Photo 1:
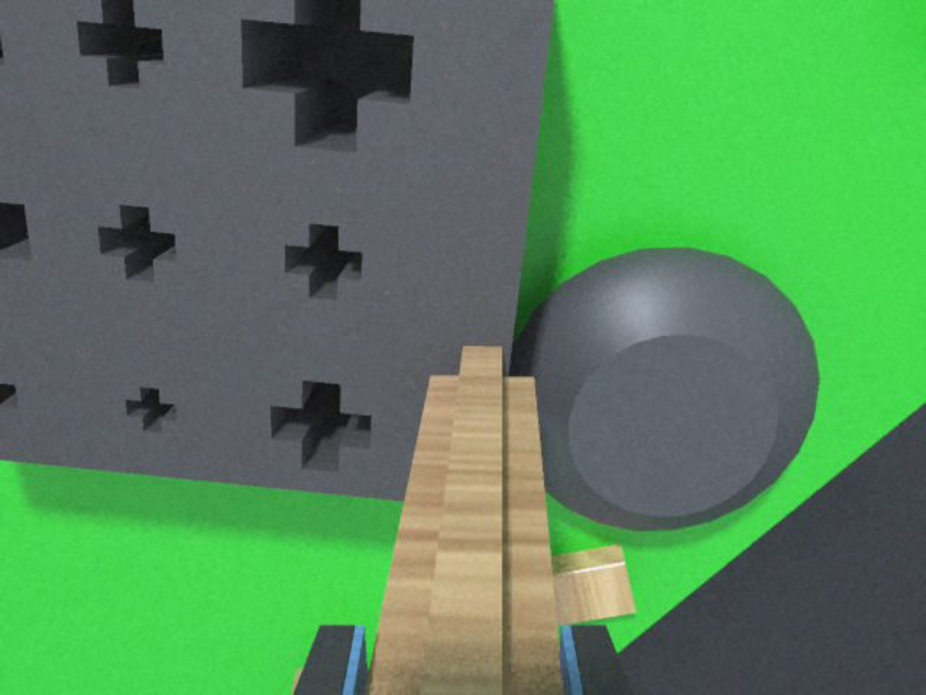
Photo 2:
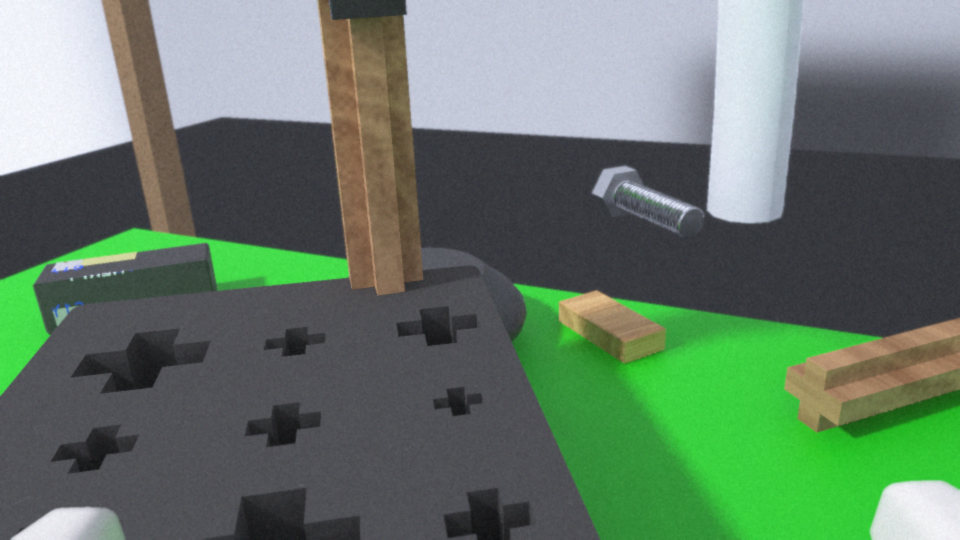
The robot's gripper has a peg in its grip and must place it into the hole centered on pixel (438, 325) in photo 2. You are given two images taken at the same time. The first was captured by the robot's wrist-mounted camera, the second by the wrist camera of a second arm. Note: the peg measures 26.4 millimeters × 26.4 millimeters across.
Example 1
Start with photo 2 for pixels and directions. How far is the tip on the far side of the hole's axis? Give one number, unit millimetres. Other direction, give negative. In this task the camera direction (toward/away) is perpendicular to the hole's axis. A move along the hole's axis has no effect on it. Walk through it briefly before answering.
Photo 2: tip at [386, 279], hole at [438, 325]
Photo 1: tip at [482, 393], hole at [320, 427]
Let g be the gap along the axis, d the offset away from photo 2's camera, and s the offset to the right in photo 2
s ≈ -16.8 mm
In photo 2 it looks 18.4 mm out along the axis: 0.89 g + 0.45 d + 0.02 s = 18.4
In photo 1 it looks 33.8 mm across the axis (right is positive): 0.95 d + 0.31 s = 33.8
Solving: g = 0.3 mm, d = 41.1 mm
Final answer: 41.1

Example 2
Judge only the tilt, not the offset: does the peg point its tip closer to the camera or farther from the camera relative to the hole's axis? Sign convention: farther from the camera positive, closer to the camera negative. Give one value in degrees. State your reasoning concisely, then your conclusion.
Tip at [386, 279]
50 mm back along its center line: [373, 148]
If it were straight, that would be at [373, 148]
The difference has a component of 0.0 px farther from the camera
At about 0.64 px/mm, that's 0.0 / 0.64 = 0.0 mm
Its back end leans asin(0.0 / 50) = 0° that way
Final answer: 0

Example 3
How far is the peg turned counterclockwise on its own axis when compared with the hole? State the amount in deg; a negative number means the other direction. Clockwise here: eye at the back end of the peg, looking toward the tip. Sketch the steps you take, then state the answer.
Across its tip, its midline runs from [350, 284] to [420, 274]
Matched to the hole, that would run from [350, 283] to [421, 276]
So it's rolled about 5° counterclockwise
Final answer: 5

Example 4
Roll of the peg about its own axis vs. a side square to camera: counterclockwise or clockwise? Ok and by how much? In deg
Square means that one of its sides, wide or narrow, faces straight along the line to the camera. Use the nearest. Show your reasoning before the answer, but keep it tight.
Across its tip, its midline runs from [350, 284] to [420, 274]
Square to the camera, that would run from [350, 283] to [421, 276]
So it's rolled about 6° counterclockwise
Final answer: 6° counterclockwise

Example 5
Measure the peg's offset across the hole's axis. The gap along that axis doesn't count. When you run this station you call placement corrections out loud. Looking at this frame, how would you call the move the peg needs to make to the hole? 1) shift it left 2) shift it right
2

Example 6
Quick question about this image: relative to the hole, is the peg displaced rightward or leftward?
It's displaced leftward.
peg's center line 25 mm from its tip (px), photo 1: [479, 442]
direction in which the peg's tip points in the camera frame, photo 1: [0.05, -0.38, 0.92]
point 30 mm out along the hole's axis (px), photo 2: [432, 238]
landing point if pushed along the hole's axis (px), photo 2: [386, 280]
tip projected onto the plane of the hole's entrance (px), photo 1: [482, 393]

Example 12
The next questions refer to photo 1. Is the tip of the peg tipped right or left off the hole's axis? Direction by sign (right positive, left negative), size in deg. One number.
0

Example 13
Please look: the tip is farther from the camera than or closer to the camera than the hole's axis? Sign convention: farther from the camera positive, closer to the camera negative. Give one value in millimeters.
-22.0

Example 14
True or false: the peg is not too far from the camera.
True
